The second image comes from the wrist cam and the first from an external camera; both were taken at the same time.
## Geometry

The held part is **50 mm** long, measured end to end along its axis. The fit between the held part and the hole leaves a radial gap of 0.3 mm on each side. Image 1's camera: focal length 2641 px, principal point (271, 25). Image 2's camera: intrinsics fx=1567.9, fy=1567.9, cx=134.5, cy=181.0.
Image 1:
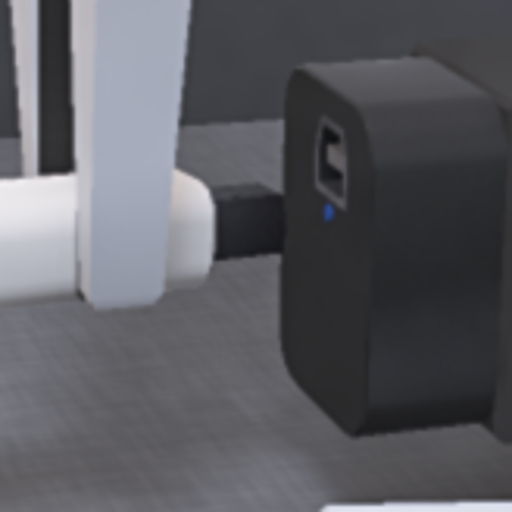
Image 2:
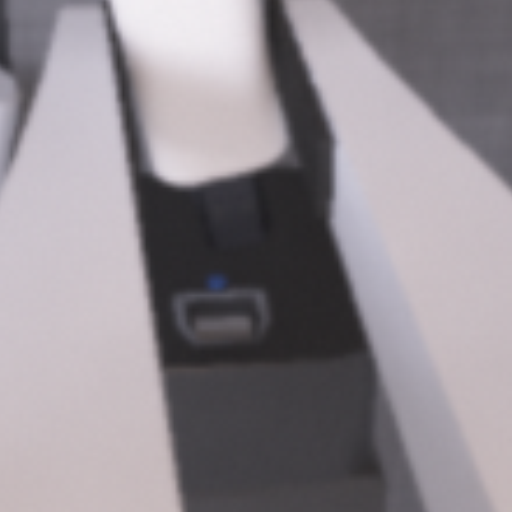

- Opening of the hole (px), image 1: (331, 160)
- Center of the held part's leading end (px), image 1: (270, 216)
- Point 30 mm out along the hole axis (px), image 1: (98, 178)
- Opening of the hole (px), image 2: (222, 317)
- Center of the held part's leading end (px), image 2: (237, 230)
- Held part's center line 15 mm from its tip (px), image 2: (213, 124)
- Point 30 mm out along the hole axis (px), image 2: (222, 86)
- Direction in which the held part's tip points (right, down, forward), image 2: [0.22, 0.80, 0.55]
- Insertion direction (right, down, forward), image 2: [0.03, 0.85, 0.52]
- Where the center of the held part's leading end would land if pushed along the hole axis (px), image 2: (237, 279)
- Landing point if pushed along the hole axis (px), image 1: (322, 212)
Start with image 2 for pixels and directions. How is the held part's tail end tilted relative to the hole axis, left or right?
Left
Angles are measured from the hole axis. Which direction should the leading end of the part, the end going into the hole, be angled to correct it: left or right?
left
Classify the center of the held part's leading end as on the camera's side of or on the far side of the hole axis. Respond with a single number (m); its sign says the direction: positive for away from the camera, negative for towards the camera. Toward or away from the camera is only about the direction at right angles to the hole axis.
0.0076
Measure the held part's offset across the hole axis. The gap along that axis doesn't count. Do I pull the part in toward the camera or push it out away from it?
Pull it in toward the camera, 7.6 mm.
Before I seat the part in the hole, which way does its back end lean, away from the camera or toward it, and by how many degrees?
Toward the camera, by 4 degrees.
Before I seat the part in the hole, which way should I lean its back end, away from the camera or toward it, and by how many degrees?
Away from the camera, by 4 degrees.
